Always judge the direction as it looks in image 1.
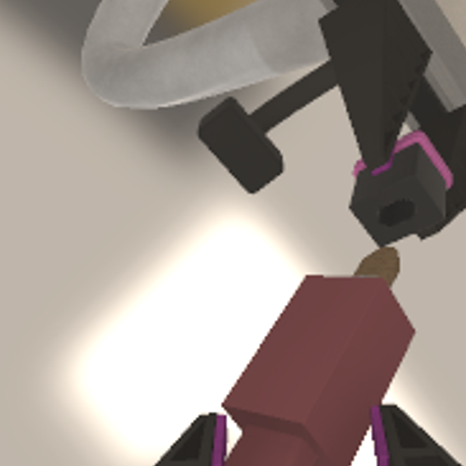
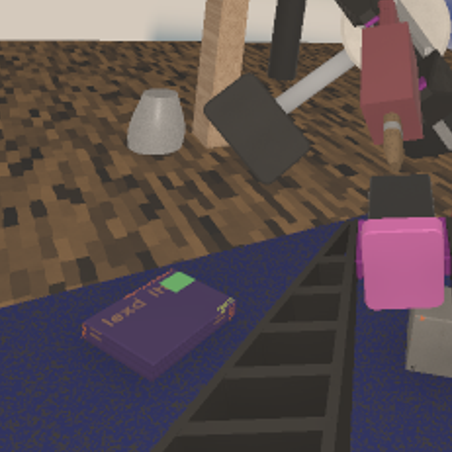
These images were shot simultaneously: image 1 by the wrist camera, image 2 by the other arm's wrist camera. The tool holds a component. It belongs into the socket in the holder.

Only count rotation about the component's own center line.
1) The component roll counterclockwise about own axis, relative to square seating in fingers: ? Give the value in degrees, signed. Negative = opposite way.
31
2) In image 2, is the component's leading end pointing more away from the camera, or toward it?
Toward
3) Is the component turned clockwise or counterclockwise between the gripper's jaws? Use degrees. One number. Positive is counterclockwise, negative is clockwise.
31
